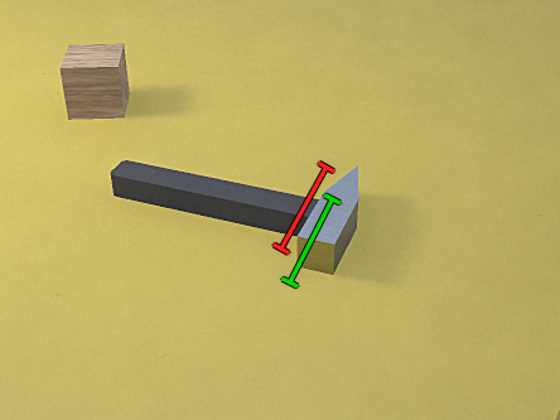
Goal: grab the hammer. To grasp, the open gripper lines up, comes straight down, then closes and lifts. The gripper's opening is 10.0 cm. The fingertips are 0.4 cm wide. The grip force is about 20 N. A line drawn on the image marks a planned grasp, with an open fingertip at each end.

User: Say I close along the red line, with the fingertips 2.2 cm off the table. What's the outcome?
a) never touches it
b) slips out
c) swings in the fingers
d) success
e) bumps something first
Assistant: a
